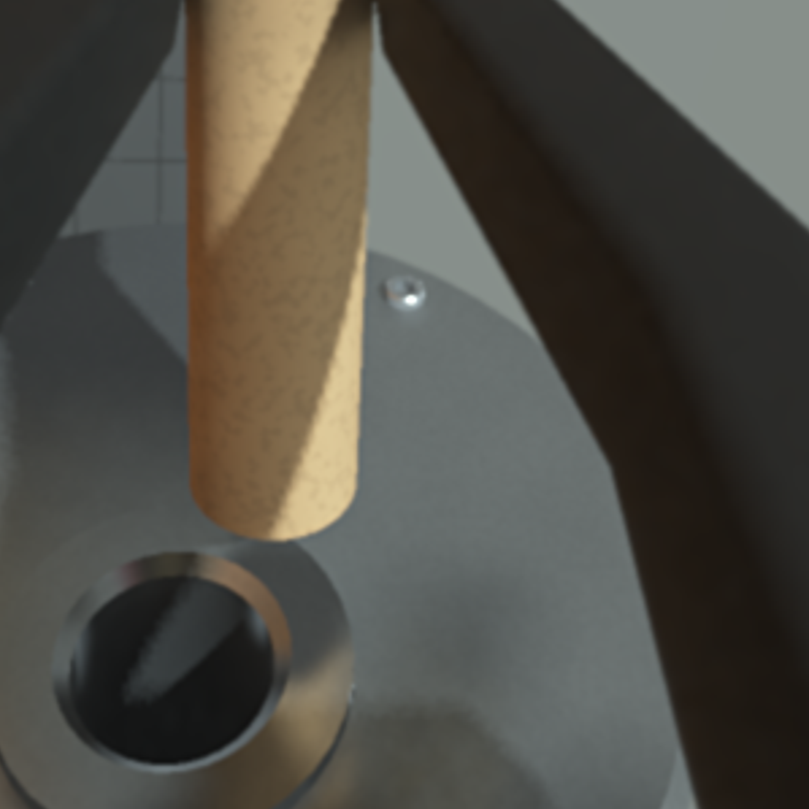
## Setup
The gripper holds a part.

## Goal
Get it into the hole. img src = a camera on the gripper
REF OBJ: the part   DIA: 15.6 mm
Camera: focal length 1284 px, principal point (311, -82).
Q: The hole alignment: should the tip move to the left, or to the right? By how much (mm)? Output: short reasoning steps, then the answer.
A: Tip at (272, 476), hole at (172, 652)
Gap along the axis ≈ 9.0 mm
Pushed straight in, it lands at (271, 546)
Its miss has a component of 98.2 px to the right
Scale that way ≈ 10.88 px/mm
Offset = 98.2 / 10.88 = 9.0 mm
So: Left, 9.0 mm
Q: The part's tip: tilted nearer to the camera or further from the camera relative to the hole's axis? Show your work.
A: If it were straight, the part would be seen about 43° from end-on
It's seen about 49° from end-on
Its tail end leans 49 - 43 = 6° further from the camera, so its tip points nearer to the camera
So: Nearer
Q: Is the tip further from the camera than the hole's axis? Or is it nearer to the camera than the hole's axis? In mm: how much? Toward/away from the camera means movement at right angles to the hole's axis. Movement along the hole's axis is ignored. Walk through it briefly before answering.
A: Tip at (272, 476), hole at (172, 652)
Gap along the axis ≈ 9.0 mm
Pushed straight in, it lands at (271, 546)
Its miss has a component of 103.1 px further from the camera
Scale that way ≈ 9.56 px/mm
Offset = 103.1 / 9.56 = 10.8 mm
So: Further, 10.8 mm
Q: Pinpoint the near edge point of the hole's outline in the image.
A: (168, 754)
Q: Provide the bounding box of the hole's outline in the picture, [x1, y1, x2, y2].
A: [68, 565, 274, 753]
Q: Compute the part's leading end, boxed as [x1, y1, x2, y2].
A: [189, 420, 355, 539]
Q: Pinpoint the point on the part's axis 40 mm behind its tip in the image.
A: (278, 85)
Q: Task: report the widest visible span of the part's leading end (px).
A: 167 px
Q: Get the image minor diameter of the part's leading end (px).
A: 119 px
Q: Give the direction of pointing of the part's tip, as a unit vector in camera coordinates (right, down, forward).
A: [-0.02, 0.95, 0.30]
